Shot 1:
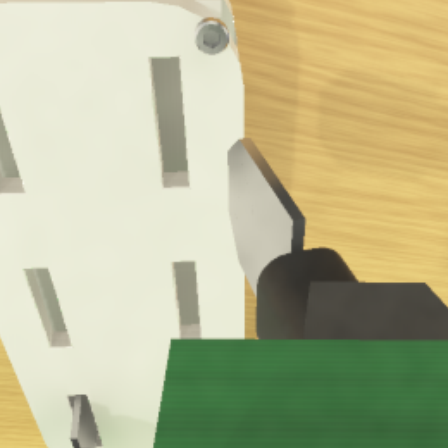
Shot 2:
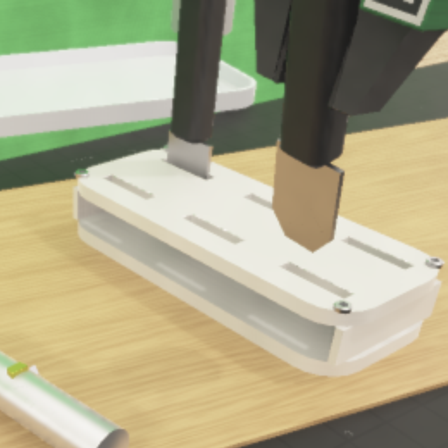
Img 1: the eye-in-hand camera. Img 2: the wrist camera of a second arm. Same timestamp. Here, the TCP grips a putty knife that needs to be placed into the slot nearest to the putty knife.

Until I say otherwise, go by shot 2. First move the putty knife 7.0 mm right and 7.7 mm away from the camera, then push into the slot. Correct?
No. Tilt the putty knife's rear end 3 deg right and 14 deg away from the camera, pivoting on its tip. Then make that move, and guide it straight in.

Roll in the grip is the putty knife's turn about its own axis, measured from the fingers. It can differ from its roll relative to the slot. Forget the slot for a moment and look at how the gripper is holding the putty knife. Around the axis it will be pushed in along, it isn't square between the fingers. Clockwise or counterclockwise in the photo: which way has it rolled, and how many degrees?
clockwise, 2 degrees

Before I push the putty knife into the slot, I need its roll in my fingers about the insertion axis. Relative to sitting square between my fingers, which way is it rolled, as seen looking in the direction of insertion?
Clockwise
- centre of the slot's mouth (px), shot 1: (170, 128)
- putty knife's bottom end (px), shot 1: (230, 180)
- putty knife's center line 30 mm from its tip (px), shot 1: (289, 282)
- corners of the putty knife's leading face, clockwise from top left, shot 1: (227, 150), (232, 150), (233, 209), (228, 210)
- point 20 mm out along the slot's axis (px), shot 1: (170, 192)
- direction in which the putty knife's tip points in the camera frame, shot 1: [-0.33, -0.64, 0.69]
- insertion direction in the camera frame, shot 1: [-0.11, -0.74, 0.66]
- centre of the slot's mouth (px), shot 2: (315, 279)
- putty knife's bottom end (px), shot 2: (299, 243)
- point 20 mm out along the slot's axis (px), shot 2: (327, 223)
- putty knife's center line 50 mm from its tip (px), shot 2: (317, 95)
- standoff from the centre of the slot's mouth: 15.4 mm
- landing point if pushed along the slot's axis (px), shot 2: (291, 286)
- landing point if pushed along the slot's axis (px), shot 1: (225, 133)
